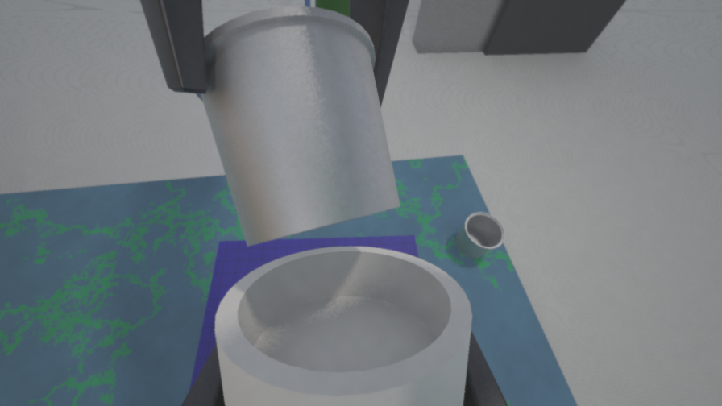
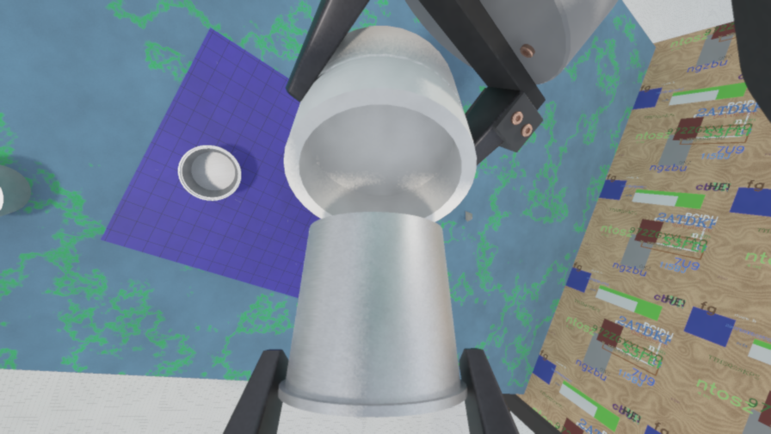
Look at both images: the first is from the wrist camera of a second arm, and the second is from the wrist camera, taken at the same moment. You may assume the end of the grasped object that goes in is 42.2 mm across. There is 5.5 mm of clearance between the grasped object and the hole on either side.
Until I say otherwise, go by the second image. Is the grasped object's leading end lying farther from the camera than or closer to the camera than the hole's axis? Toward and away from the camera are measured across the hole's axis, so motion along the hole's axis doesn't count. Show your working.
The second image: leading end at [376, 233], hole at [380, 178]
The first image: leading end at [326, 225], hole at [346, 290]
Let g be the gap along the axis, d the offset away from the second image's camera, and s the offset to the right in the second image
s ≈ -1.1 mm
In the second image it looks 17.6 mm out along the axis: 0.68 g + 0.73 d + 0.01 s = 17.6
In the first image it looks -5.2 mm across the axis (right is positive): -0.63 d - 0.78 s = -5.2
Solving: g = 15.6 mm, d = 9.6 mm
So: farther
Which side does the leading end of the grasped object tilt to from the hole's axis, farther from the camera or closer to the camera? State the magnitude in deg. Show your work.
If it were straight, the grasped object would be seen about 53° from end-on
It's seen about 75° from end-on
Its rear end leans 75 - 53 = 22° farther from the camera, so its leading end points closer to the camera
So: closer, 22°
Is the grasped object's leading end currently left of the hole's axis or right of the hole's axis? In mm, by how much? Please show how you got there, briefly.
Leading end at [376, 233], hole at [380, 178]
Gap along the axis ≈ 15.5 mm
Pushed straight in, it lands at [377, 198]
Its miss has a component of 3.2 px left
Scale that way ≈ 2.9 px/mm
Offset = 3.2 / 2.9 = 1.1 mm
So: left, 1.1 mm
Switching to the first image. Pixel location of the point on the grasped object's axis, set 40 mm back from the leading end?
[292, 90]
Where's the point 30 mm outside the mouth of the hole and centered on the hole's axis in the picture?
[344, 178]
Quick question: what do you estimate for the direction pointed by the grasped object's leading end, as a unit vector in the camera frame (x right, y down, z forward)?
[0.25, 0.97, -0.05]
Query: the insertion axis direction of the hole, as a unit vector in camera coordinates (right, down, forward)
[0.00, 0.97, 0.23]
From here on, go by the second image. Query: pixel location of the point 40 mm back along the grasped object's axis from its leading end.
[373, 370]
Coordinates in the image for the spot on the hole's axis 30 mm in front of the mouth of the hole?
[379, 254]
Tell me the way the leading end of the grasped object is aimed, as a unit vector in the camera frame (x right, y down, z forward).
[0.01, -0.95, 0.31]
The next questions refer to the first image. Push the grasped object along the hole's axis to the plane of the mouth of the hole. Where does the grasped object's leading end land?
[328, 276]
